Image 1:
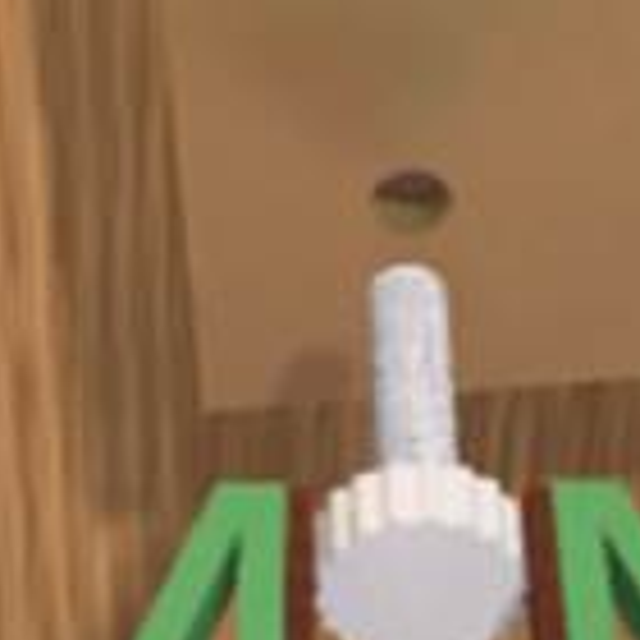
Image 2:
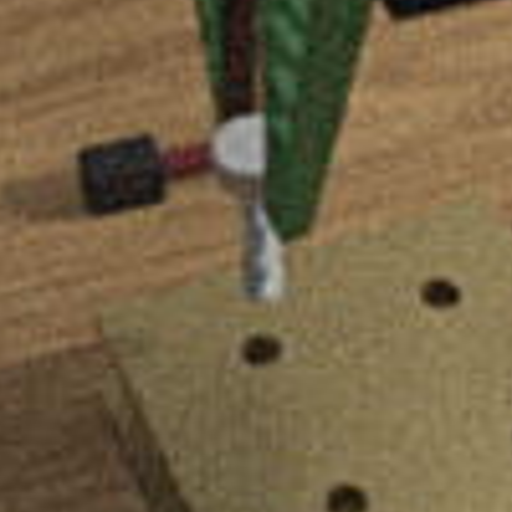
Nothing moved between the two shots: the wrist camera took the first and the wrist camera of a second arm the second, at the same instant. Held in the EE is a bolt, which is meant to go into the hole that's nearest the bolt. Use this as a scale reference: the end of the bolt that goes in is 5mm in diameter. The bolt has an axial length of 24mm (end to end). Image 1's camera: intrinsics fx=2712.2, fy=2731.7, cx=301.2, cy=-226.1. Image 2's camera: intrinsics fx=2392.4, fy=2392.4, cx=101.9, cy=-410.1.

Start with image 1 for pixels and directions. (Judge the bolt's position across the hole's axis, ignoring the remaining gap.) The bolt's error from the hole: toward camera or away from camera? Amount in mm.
Toward camera, 0.9 mm.
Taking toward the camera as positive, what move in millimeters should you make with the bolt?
-0.9 mm
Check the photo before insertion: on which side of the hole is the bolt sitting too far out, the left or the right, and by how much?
The left, 1.0 mm
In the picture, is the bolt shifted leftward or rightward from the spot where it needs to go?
It's shifted leftward.
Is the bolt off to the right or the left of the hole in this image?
The left
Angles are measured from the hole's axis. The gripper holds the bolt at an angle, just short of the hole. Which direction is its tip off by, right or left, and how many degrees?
Right, 2.9 degrees
